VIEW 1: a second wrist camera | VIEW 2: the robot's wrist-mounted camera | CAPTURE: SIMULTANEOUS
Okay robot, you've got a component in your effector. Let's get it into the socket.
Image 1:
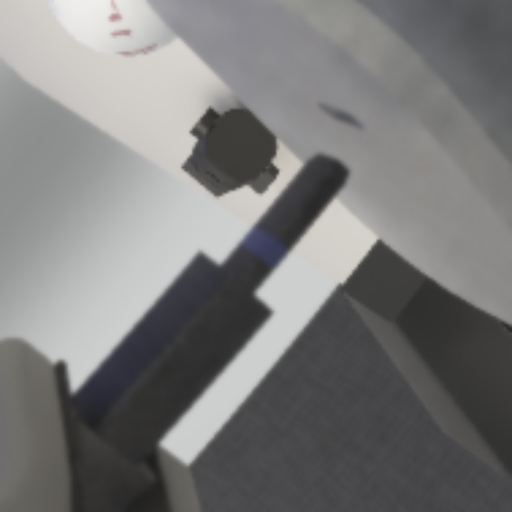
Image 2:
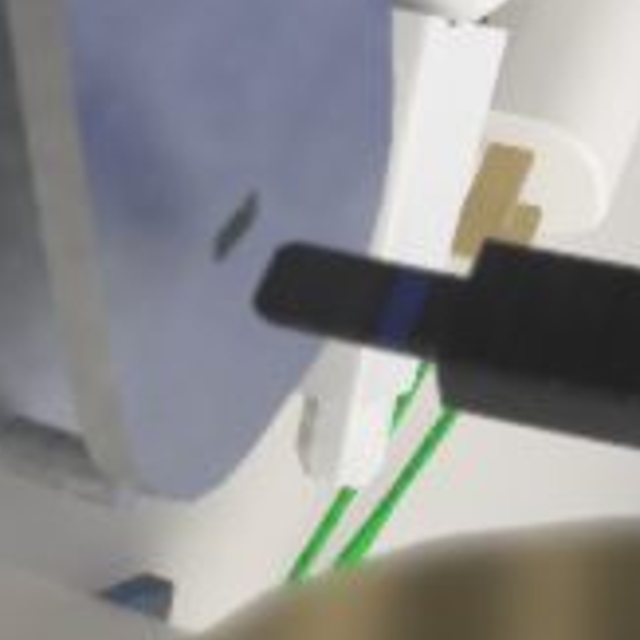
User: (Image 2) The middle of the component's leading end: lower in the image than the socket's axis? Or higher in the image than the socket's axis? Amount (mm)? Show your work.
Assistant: Leading end at [267, 278], socket at [236, 227]
Gap along the axis ≈ 5.1 mm
Pushed straight in, it lands at [209, 262]
Its miss has a component of 41.1 px toward the bottom of the picture
Scale that way ≈ 12.64 px/mm
Offset = 41.1 / 12.64 = 3.3 mm
Final answer: Lower, 3.3 mm
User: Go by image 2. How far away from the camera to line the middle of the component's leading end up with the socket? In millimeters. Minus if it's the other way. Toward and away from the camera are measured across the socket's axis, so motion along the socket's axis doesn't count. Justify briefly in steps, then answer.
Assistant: Image 2: leading end at [267, 278], socket at [236, 227]
Image 1: leading end at [334, 161], socket at [340, 115]
Let g be the gap along the axis, d the offset away from image 2's camera, and s the offset downward in image 2
s ≈ 3.3 mm
In image 2 it looks 3.3 mm out along the axis: 0.91 g + 0.41 d - 0.01 s = 3.3
In image 1 it looks 2.4 mm across the axis (right is positive): -0.97 d - 0.23 s = 2.4
Solving: g = 5.1 mm, d = -3.3 mm
Final answer: +3.3
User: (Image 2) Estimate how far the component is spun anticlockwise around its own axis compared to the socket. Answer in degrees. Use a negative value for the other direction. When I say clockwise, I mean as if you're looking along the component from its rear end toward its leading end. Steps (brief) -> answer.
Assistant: Across its leading end, its midline runs from [253, 307] to [282, 249]
Matched to the socket, that would run from [252, 301] to [283, 256]
So it's rolled about 13° anticlockwise
Final answer: +13
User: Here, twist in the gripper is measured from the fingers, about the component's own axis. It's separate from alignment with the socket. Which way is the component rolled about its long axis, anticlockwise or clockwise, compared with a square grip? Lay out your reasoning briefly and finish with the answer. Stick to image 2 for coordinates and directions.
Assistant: Across its leading end, its midline runs from [253, 307] to [282, 249]
Square in the fingers, that would run from [252, 301] to [283, 256]
So it's rolled about 13° anticlockwise
Final answer: Anticlockwise
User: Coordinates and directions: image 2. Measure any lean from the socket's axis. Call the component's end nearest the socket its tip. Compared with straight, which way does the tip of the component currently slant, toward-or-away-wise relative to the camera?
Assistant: Toward the camera
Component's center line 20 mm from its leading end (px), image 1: [210, 310]
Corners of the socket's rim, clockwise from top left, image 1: [314, 100], [352, 114], [367, 131], [329, 117]
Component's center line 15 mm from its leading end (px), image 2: [452, 319]
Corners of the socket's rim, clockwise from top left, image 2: [256, 186], [259, 215], [215, 268], [212, 239]
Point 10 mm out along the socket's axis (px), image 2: [350, 256]
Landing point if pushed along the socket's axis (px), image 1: [363, 123]
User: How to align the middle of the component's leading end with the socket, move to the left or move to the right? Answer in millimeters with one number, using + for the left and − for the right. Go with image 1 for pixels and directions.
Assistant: +2.5
